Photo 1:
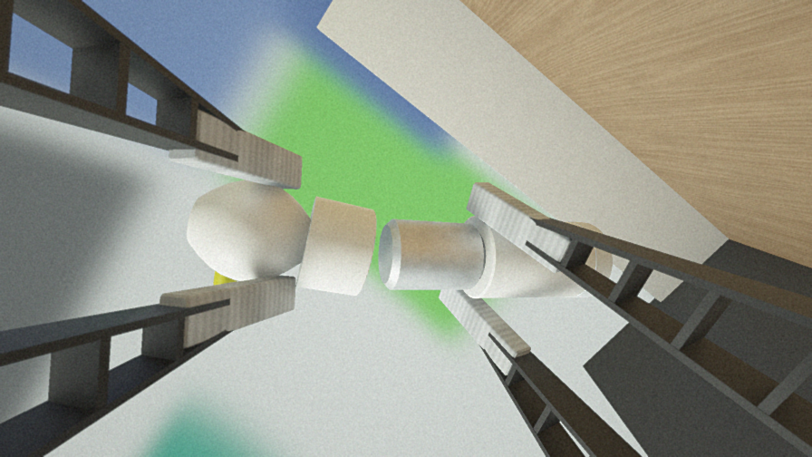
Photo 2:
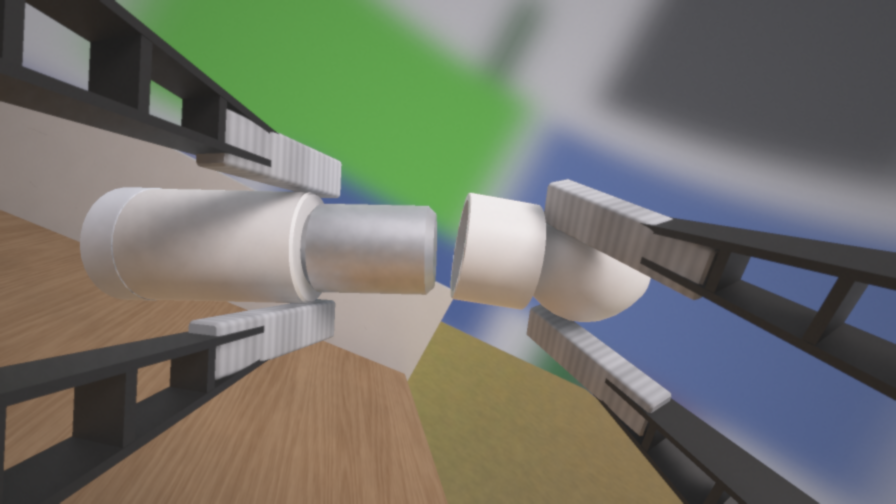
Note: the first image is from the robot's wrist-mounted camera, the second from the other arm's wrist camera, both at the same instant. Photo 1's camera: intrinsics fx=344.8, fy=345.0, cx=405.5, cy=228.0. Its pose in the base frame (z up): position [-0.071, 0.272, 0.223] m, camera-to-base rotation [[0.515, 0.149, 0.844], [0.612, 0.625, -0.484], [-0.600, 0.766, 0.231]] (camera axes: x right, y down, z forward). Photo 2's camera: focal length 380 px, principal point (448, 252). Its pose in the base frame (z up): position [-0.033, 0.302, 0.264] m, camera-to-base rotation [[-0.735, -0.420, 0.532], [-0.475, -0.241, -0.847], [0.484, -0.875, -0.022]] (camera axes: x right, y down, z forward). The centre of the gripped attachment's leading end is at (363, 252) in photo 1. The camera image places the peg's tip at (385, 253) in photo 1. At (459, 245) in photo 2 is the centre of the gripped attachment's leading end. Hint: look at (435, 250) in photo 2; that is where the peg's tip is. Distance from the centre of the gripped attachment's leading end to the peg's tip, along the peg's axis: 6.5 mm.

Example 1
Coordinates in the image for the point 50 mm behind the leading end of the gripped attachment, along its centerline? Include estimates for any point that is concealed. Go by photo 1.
(200, 220)
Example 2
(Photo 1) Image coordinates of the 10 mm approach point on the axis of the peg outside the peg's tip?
(355, 253)
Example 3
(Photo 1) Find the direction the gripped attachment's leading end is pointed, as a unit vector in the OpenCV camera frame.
[0.93, 0.21, 0.29]
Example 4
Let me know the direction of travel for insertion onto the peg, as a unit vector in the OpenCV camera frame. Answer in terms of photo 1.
[0.95, 0.05, 0.30]
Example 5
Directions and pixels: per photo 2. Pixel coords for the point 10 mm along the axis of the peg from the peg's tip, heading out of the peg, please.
(472, 251)
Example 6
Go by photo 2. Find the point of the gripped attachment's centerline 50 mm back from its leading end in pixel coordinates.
(632, 274)
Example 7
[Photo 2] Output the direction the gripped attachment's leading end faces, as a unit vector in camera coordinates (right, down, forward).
[-0.98, -0.16, -0.06]
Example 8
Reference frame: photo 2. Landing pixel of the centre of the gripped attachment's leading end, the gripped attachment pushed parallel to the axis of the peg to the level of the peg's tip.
(435, 245)
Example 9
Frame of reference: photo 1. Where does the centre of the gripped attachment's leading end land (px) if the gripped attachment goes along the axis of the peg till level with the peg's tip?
(382, 252)
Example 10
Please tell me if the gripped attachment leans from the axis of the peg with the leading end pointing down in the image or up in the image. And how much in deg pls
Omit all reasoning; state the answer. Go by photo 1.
down, 9.2°
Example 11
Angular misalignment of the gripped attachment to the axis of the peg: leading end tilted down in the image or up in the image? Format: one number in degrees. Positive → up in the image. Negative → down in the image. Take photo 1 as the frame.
-9.2
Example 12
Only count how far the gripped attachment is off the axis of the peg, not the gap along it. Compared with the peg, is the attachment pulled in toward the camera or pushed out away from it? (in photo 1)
Pushed out
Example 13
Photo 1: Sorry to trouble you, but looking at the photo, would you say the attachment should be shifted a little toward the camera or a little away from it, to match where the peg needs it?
toward
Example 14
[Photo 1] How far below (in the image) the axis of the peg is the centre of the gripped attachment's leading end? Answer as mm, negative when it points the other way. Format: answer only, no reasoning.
0
